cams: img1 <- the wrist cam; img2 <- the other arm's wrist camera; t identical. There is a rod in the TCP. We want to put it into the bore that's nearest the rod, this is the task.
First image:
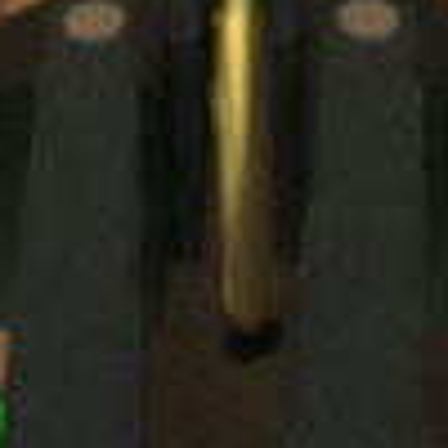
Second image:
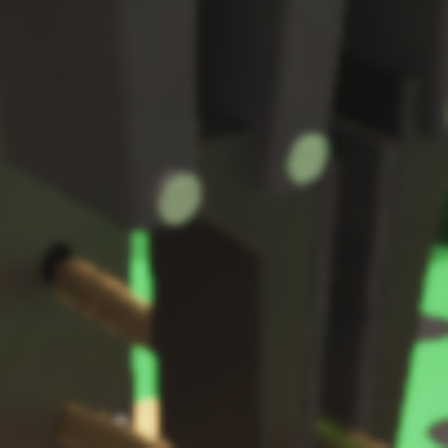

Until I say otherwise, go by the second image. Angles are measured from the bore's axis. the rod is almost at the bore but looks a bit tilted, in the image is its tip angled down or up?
its tip is angled up.
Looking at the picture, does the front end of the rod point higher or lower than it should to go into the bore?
higher
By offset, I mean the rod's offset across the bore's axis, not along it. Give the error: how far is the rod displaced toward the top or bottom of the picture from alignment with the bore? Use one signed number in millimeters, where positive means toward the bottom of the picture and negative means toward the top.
+1 mm
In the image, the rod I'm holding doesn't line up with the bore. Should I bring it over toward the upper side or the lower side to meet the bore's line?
upper
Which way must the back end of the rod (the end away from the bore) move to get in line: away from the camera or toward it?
Away from the camera
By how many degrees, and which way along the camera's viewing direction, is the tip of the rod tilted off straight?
11° away from the camera
